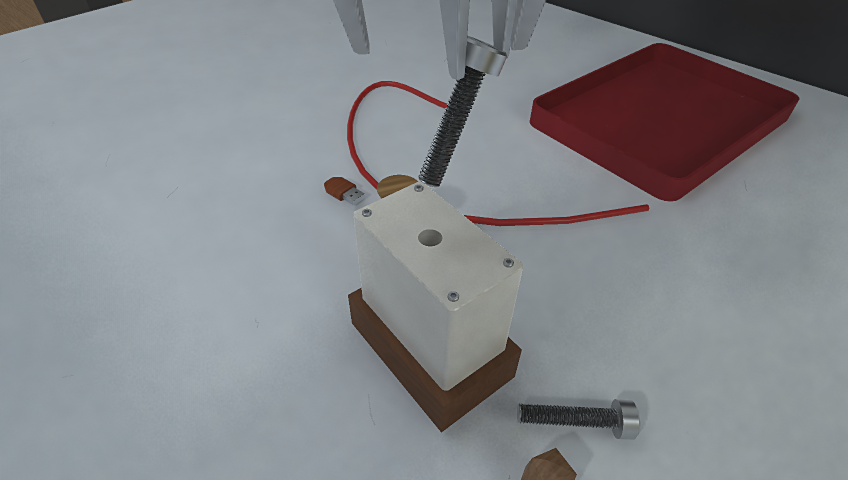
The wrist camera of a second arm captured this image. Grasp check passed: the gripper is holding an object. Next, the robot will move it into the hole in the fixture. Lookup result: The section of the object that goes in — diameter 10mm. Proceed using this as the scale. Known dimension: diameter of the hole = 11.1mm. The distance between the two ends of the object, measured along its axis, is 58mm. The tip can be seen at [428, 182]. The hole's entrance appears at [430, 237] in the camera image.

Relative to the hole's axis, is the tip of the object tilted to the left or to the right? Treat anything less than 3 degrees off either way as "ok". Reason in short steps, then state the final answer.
Tip at [428, 182]
50 mm back along its center line: [476, 63]
If it were straight, that would be at [431, 67]
The difference has a component of 46.2 px to the right
At about 2.79 px/mm, that's 46.2 / 2.79 = 16.6 mm
Its upper end leans asin(16.6 / 50) = 19° that way, so its tip points to the left
=> left

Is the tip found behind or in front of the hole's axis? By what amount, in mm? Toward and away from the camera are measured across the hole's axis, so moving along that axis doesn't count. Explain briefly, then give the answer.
Tip at [428, 182], hole at [430, 237]
Gap along the axis ≈ 30.8 mm
Pushed straight in, it lands at [427, 235]
Its miss has a component of 2.2 px away from the viewer
Scale that way ≈ 1.53 px/mm
Offset = 2.2 / 1.53 = 1.4 mm
=> behind, 1.4 mm

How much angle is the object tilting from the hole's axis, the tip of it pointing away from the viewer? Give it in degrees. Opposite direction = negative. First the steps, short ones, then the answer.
If it were straight, the object would be seen about 52° from end-on
It's seen about 71° from end-on
Its upper end leans 71 - 52 = 19° away from the viewer, so its tip points toward the viewer
=> -19
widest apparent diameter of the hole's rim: 24 px
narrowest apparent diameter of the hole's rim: 17 px
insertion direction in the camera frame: [-0.01, 0.71, 0.70]
